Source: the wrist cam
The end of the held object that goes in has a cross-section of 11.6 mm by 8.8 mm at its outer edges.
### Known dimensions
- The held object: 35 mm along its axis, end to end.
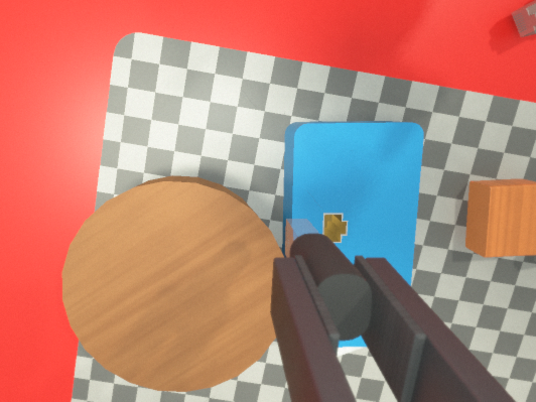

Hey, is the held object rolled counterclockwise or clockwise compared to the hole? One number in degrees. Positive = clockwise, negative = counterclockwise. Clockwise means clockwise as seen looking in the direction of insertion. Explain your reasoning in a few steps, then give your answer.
Across its tip, its midline runs from (281, 235) to (309, 235)
Matched to the hole, that would run from (281, 236) to (309, 235)
So it's rolled about 1° clockwise
So: 1

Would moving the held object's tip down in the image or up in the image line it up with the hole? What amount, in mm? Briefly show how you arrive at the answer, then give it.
Tip at (295, 235), hole at (332, 228)
Gap along the axis ≈ 31.4 mm
Pushed straight in, it lands at (275, 204)
Its miss has a component of 23.5 px up in the image
Scale that way ≈ 2.27 px/mm
Offset = 23.5 / 2.27 = 10.4 mm
So: down, 10.4 mm

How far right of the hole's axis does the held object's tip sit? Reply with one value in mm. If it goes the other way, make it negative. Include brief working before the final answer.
Tip at (295, 235), hole at (332, 228)
Gap along the axis ≈ 31.4 mm
Pushed straight in, it lands at (275, 204)
Its miss has a component of 58.2 px left
Scale that way ≈ 2.36 px/mm
Offset = 58.2 / 2.36 = 24.7 mm
So: -24.7

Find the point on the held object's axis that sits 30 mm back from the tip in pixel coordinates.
(333, 294)

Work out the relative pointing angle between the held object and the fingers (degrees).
7 degrees

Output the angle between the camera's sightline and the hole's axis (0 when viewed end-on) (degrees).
30 degrees

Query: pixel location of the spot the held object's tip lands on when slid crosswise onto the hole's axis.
(371, 266)
